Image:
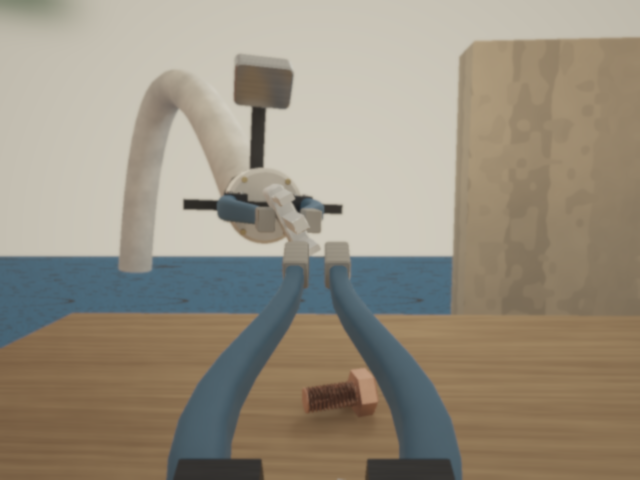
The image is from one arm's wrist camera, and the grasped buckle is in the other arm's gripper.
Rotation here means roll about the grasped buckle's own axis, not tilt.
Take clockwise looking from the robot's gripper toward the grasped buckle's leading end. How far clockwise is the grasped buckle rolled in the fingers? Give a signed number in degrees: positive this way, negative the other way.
+30.2
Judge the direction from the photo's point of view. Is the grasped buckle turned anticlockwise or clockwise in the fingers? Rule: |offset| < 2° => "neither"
anticlockwise
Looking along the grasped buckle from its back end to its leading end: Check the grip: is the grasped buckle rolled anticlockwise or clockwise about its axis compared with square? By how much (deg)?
30.2° clockwise
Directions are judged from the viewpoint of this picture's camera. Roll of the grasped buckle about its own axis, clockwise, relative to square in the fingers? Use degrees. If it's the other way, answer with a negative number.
-30.2
